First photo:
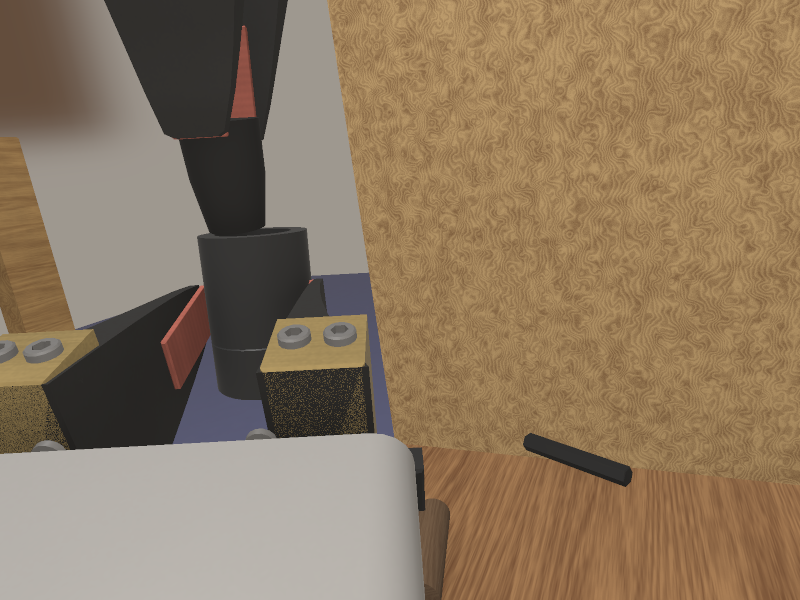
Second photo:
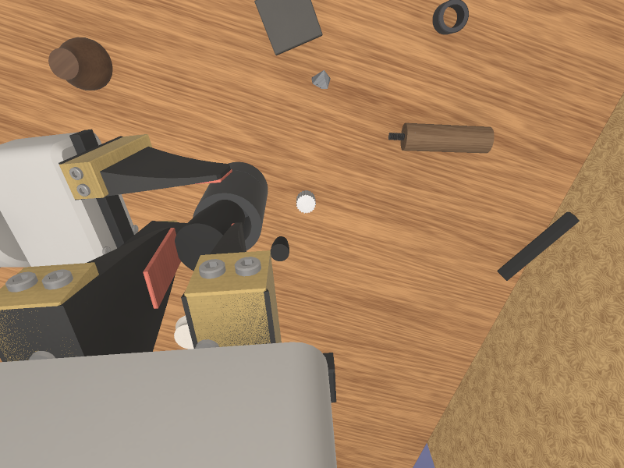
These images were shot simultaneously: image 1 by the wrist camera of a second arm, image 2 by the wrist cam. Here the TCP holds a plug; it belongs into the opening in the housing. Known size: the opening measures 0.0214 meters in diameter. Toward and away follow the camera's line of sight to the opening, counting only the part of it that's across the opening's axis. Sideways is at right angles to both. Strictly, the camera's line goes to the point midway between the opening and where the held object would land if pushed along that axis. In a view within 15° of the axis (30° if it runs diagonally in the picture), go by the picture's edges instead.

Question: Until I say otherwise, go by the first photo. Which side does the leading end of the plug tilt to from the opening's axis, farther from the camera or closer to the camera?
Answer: Farther
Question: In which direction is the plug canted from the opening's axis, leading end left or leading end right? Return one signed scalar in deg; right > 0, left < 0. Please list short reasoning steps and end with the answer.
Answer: Leading end at (237, 227)
20 mm back along its center line: (224, 156)
If it were straight, that would be at (229, 156)
The difference has a component of 4.5 px left
At about 3.76 px/mm, that's 4.5 / 3.76 = 1.2 mm
Its tail end leans asin(1.2 / 20) = 3° that way, so its leading end points right
Answer: 3
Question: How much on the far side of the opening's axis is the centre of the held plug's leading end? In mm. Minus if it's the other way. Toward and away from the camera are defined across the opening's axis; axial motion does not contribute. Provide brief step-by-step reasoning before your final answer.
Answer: The first photo: leading end at (237, 227), opening at (253, 232)
The second photo: leading end at (227, 216), opening at (227, 225)
Let g be the gap along the axis, d the offset away from the first photo's camera, and s the offset to the right in the first photo
s ≈ -4.2 mm
In the first photo it looks 1.6 mm out along the axis: 1.0 g + 0.08 d = 1.6
In the second photo it looks -1.2 mm across the axis (right is positive): 0.69 d + 0.72 s = -1.2
Solving: g = 1.4 mm, d = 2.6 mm
Answer: 2.6
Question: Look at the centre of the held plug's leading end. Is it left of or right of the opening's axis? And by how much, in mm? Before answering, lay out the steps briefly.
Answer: Leading end at (237, 227), opening at (253, 232)
Gap along the axis ≈ 1.4 mm
Pushed straight in, it lands at (238, 232)
Its miss has a component of 14.9 px left
Scale that way ≈ 3.59 px/mm
Offset = 14.9 / 3.59 = 4.2 mm
Answer: Left, 4.2 mm
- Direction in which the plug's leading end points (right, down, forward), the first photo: [0.06, 0.92, 0.38]
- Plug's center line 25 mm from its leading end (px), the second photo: (206, 244)
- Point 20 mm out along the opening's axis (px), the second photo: (219, 246)
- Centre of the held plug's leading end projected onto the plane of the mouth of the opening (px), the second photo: (227, 215)
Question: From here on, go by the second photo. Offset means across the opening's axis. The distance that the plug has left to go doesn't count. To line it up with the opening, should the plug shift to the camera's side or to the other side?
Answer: the other side
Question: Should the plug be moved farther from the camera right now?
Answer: Yes
